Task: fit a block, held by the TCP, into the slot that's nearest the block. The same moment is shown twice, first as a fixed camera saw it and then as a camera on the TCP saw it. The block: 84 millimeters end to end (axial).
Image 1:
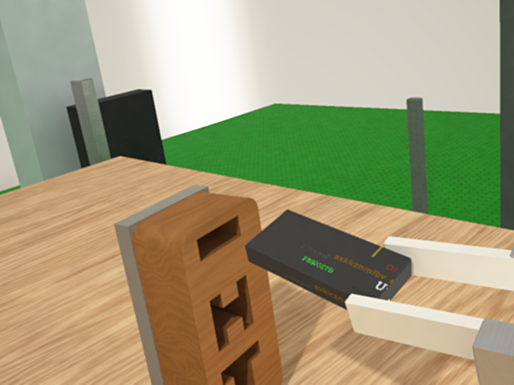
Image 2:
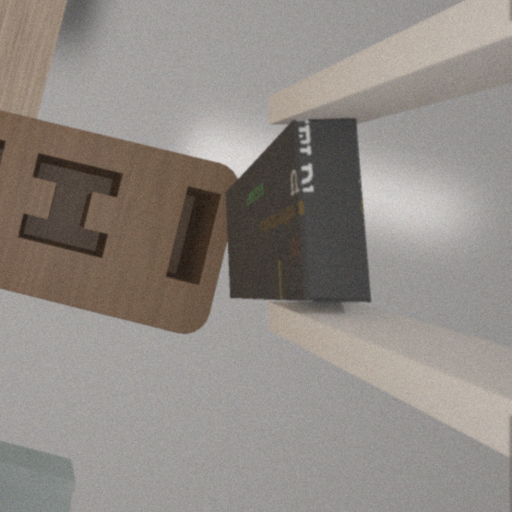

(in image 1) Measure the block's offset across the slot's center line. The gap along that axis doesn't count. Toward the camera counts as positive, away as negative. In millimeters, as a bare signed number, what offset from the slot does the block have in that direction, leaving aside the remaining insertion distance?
4.6
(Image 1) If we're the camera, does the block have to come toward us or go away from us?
away from us
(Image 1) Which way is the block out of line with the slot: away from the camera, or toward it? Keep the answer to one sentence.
It is out of line toward the camera.
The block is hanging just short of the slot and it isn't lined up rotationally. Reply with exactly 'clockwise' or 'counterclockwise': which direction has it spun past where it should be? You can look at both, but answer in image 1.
counterclockwise
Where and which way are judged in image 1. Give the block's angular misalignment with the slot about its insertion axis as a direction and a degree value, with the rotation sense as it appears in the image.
anticlockwise 14 deg
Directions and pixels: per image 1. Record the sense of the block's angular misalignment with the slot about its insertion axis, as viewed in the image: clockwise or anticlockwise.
anticlockwise
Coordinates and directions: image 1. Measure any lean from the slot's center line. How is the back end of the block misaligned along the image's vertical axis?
Tilted down
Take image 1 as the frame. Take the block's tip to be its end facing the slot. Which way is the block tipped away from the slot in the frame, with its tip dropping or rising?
rising
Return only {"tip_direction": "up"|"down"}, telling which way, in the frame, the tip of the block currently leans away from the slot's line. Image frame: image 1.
{"tip_direction": "up"}
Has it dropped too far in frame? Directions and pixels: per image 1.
No
